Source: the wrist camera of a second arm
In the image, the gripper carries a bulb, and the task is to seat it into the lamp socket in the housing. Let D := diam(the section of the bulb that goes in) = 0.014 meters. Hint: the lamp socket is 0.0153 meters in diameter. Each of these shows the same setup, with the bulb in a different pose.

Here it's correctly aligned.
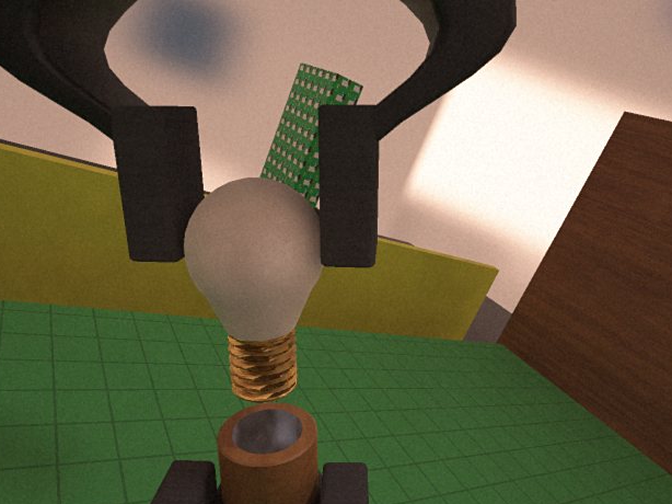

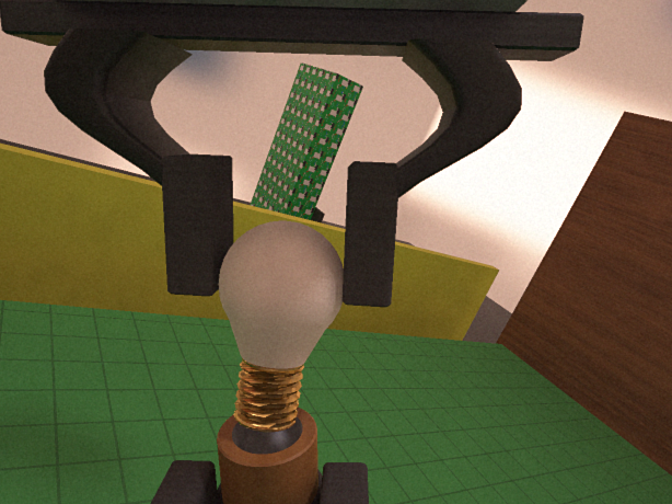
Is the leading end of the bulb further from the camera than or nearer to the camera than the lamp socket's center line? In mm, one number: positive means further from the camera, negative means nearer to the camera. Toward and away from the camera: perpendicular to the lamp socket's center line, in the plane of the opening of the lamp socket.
1.5
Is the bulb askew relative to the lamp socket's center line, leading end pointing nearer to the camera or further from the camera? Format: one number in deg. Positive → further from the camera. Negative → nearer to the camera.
-10
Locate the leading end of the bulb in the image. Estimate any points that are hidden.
(265, 418)

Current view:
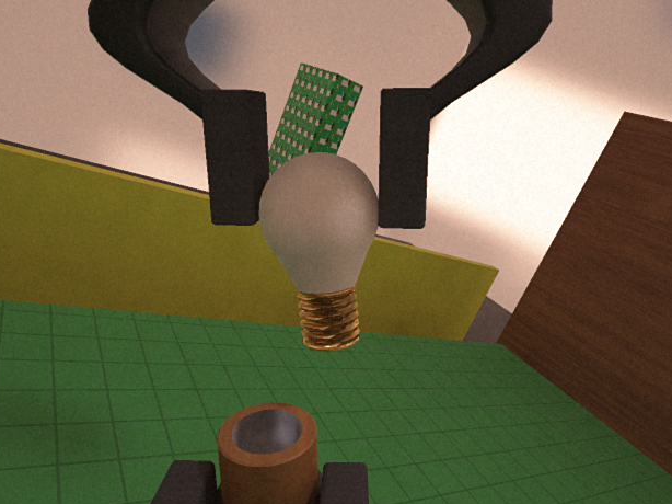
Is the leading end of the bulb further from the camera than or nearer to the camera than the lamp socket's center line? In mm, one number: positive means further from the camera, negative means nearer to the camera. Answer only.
12.6
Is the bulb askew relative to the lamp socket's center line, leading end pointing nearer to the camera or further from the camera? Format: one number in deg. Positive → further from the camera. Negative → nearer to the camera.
-4
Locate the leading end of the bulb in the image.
(331, 340)

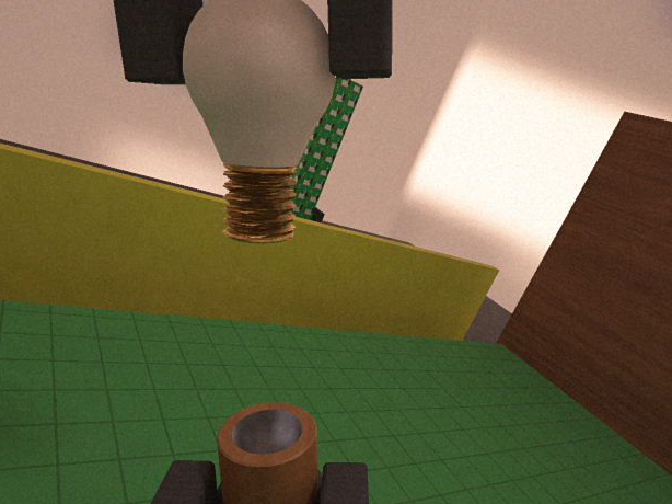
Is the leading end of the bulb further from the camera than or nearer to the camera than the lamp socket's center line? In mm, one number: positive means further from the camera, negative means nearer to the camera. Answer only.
2.1
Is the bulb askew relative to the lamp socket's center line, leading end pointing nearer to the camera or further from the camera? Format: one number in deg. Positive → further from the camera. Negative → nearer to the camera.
0
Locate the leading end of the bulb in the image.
(259, 235)

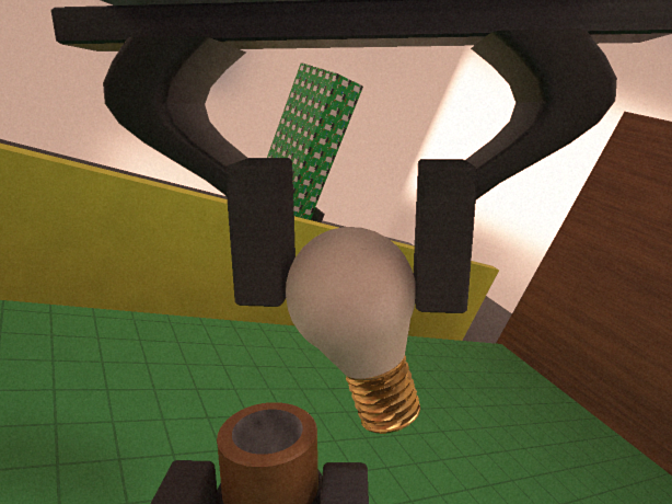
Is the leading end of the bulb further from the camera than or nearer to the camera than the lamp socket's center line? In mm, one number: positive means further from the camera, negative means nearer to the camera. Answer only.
1.6
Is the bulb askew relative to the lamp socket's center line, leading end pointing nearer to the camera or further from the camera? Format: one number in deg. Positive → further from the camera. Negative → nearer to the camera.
-3
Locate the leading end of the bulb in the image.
(391, 414)

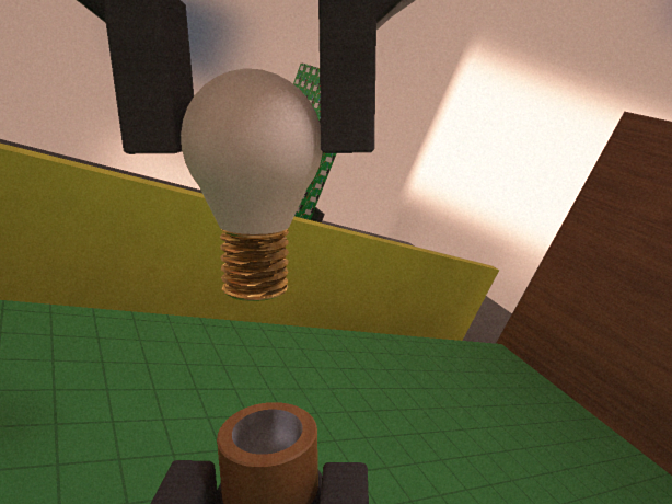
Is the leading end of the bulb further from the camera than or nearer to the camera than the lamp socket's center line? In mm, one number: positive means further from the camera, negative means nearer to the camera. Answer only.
6.5
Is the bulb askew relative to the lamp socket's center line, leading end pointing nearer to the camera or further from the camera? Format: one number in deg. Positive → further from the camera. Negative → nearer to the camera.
1
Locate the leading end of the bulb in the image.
(255, 289)

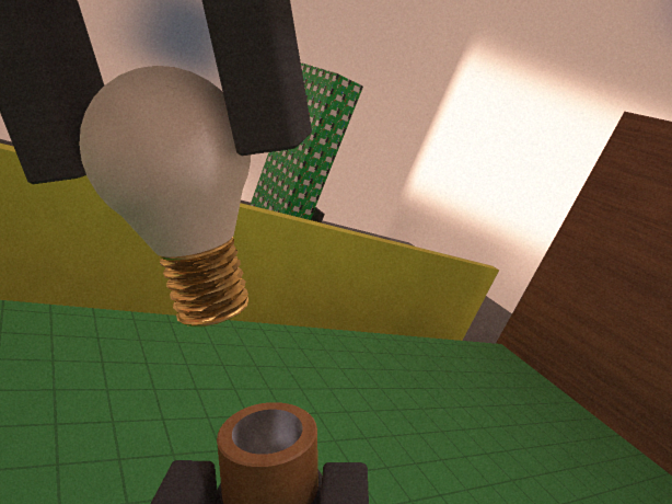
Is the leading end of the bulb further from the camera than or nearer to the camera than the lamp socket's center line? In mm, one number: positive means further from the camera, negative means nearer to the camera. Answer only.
-2.1
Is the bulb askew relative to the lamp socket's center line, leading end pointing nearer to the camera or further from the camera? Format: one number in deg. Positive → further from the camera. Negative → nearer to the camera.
3
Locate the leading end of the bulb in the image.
(214, 309)

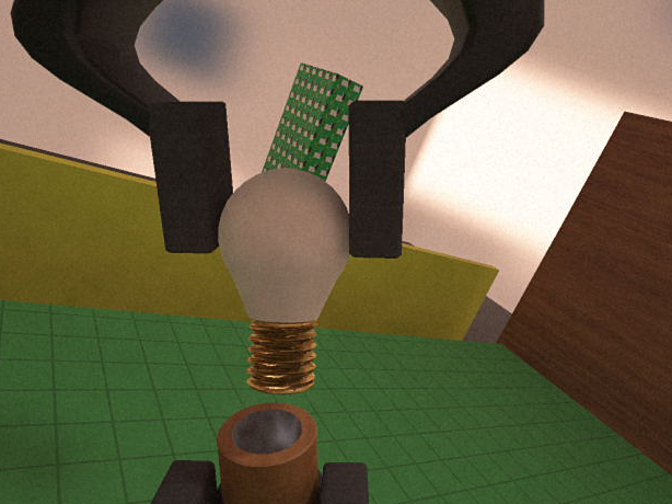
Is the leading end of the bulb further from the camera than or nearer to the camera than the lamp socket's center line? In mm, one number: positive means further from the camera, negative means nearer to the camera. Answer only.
-3.8
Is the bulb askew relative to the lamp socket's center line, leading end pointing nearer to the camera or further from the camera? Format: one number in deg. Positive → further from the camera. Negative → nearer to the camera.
-14
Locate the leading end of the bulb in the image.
(281, 384)
